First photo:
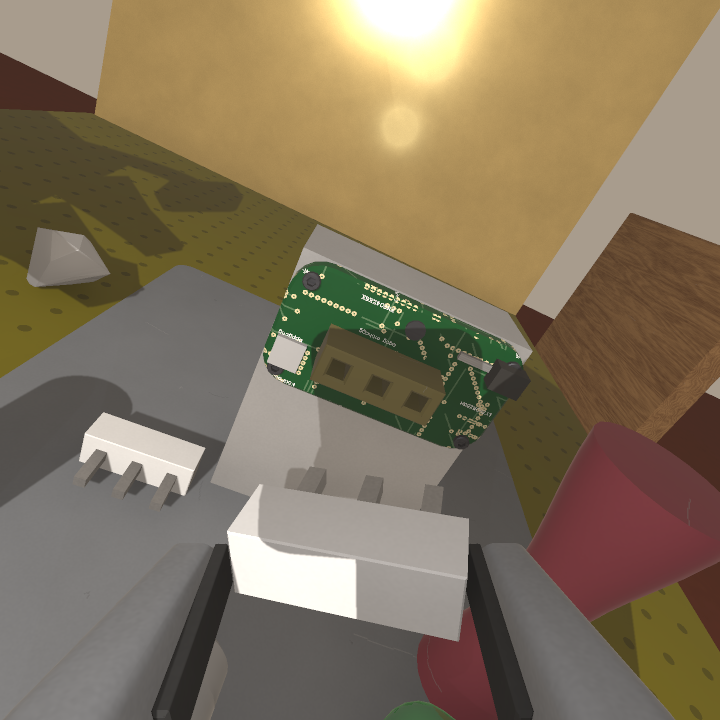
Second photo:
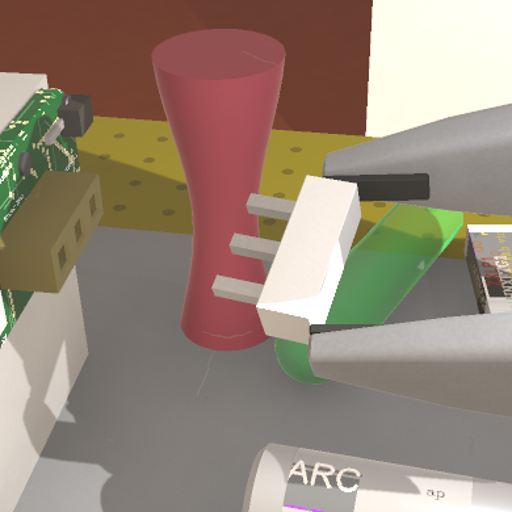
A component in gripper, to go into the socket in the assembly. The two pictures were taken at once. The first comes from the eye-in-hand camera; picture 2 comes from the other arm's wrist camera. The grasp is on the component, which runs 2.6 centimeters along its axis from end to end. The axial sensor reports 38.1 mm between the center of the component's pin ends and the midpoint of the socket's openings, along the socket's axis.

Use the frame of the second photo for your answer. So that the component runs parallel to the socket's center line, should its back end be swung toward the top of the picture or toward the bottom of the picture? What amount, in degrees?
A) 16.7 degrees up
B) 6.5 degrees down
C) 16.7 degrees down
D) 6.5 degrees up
D

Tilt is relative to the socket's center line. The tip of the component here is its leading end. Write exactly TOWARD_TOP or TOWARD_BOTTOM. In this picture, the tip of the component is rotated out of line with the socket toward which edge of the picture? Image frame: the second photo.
TOWARD_TOP

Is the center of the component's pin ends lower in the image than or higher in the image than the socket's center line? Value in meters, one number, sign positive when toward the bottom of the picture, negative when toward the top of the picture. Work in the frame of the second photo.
0.0003

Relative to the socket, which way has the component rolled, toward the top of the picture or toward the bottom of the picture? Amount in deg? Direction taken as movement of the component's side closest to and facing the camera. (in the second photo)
down, 24.5 degrees

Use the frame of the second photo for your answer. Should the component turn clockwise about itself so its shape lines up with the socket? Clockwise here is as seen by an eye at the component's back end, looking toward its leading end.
yes

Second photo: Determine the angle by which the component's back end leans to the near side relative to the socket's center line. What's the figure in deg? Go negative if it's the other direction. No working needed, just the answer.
10.3

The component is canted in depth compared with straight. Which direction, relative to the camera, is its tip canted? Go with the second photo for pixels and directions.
Away from the camera

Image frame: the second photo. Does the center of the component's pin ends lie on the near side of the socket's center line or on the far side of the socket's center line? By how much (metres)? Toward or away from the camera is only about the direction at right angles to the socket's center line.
near side, 0.0004 m

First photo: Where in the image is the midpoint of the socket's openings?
(377, 387)

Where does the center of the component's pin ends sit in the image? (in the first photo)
(374, 483)

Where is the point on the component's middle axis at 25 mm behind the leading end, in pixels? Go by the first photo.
(341, 581)

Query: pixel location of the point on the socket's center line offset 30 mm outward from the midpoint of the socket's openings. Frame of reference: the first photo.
(376, 458)

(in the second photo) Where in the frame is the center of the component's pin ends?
(233, 243)

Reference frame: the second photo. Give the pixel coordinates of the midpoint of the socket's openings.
(80, 230)

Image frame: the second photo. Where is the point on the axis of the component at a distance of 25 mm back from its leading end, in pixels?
(333, 263)

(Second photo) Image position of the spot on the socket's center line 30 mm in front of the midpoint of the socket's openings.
(200, 239)

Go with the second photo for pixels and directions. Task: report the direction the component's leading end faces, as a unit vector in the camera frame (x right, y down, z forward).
[-0.93, -0.19, 0.32]

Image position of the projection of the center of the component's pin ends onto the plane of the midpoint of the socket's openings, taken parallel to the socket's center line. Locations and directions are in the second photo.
(79, 232)

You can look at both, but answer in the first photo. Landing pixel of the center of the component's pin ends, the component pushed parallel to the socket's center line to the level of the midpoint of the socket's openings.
(376, 387)

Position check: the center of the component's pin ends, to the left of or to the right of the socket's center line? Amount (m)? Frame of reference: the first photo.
left, 0.0004 m

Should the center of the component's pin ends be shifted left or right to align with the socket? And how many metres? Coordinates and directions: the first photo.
right, 0.0004 m

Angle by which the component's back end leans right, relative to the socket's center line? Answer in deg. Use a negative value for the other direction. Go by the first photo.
-11.0

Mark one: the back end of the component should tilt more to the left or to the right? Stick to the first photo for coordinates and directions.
right
